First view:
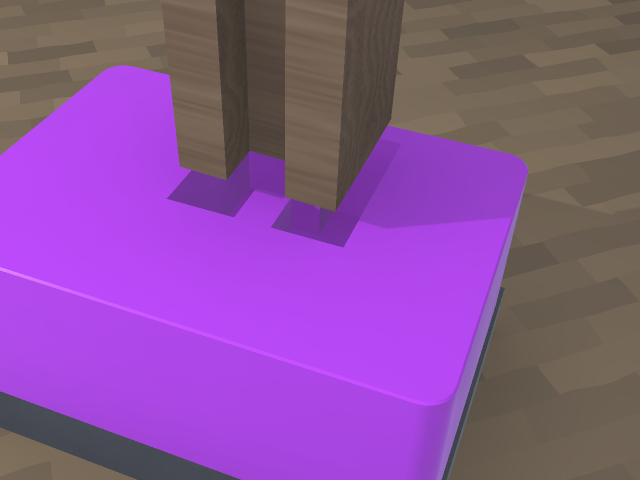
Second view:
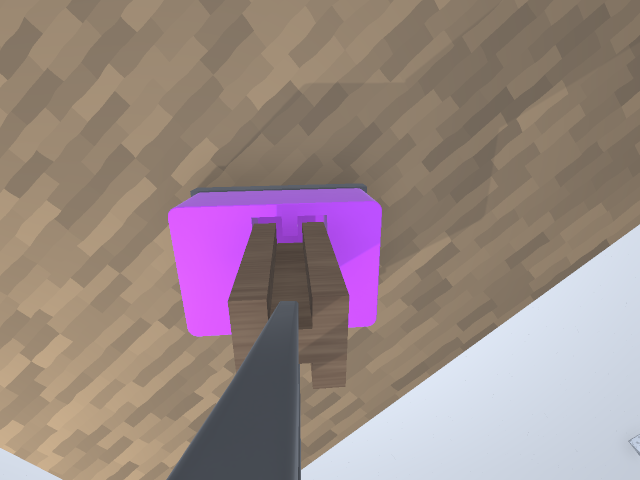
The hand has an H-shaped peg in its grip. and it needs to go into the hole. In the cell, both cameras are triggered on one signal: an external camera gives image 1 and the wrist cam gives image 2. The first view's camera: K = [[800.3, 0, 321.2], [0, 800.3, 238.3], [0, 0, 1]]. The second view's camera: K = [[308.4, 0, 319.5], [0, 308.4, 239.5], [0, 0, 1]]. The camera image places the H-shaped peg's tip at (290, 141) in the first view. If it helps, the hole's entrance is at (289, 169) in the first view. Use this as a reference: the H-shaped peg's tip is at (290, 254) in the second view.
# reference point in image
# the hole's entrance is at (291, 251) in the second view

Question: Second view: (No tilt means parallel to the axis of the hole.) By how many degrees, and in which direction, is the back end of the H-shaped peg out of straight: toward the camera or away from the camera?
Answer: 2°, away from the camera
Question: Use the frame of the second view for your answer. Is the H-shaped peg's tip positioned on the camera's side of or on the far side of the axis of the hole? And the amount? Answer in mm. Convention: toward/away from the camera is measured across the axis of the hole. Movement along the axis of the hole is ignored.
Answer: 1.1 mm to the camera's side
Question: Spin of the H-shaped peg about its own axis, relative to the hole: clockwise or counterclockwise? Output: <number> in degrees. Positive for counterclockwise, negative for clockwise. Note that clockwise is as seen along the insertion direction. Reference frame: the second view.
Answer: -1
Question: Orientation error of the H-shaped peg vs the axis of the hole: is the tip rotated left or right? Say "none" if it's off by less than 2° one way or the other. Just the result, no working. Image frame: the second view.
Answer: none
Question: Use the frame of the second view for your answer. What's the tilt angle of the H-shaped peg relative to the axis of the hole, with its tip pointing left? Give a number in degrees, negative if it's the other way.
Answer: 1
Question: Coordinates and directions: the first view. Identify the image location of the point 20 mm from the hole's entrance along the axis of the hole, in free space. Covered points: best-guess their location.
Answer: (290, 102)
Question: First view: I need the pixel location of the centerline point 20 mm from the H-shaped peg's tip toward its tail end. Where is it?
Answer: (290, 72)
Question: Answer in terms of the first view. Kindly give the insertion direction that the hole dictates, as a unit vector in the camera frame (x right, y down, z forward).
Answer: [-0.03, 0.76, 0.65]
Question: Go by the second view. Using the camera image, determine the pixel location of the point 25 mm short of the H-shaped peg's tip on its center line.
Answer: (290, 273)
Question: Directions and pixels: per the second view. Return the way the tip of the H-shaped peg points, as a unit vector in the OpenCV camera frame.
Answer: [-0.10, -0.36, 0.93]
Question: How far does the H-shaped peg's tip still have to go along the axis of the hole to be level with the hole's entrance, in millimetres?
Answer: 7.8 mm
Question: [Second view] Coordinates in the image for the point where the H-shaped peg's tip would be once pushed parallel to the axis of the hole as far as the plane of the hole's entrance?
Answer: (290, 249)
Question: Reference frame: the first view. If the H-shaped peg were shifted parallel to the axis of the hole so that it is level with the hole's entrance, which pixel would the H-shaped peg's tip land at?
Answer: (289, 167)
